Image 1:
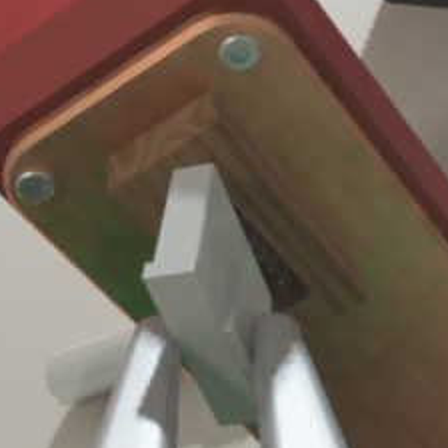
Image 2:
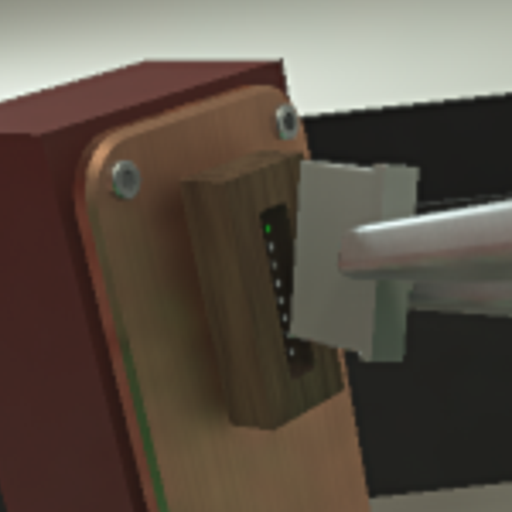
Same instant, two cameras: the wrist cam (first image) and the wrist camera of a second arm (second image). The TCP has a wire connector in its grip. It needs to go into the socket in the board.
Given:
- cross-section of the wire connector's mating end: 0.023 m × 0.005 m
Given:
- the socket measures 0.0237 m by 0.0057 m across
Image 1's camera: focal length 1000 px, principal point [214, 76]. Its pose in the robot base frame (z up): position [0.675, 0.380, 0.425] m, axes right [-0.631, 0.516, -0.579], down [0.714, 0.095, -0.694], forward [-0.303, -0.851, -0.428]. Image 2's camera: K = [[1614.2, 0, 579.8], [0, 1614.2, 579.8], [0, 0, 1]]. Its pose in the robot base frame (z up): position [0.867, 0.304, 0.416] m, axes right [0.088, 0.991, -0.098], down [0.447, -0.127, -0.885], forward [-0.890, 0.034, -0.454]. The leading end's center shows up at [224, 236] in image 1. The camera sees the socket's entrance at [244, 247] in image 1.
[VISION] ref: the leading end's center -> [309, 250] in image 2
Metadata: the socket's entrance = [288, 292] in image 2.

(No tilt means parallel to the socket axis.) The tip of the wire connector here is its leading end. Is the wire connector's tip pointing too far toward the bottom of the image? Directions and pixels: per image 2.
No

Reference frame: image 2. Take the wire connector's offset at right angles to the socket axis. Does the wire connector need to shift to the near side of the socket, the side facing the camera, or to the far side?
far

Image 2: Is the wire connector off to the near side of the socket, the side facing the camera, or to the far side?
near

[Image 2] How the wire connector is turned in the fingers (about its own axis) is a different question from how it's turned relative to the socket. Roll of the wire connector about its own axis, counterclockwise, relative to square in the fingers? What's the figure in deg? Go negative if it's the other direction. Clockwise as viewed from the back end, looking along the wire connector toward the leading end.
18

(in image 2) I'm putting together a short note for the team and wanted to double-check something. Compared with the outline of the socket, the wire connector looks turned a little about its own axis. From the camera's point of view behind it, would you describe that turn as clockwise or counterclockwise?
Clockwise

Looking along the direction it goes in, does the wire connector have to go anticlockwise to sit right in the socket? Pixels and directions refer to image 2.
Yes

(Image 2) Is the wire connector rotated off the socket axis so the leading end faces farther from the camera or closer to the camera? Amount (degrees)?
12° farther

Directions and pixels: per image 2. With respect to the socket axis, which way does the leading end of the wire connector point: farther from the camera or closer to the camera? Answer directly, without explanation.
farther
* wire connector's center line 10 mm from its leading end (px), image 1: [215, 301]
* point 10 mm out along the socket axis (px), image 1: [251, 302]
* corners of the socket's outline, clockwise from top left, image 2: [258, 212], [286, 200], [316, 367], [291, 381]
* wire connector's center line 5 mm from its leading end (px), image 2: [332, 254]
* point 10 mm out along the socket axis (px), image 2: [346, 297]
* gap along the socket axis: 4.2 mm
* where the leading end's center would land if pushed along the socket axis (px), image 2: [284, 248]
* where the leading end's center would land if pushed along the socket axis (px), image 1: [222, 214]
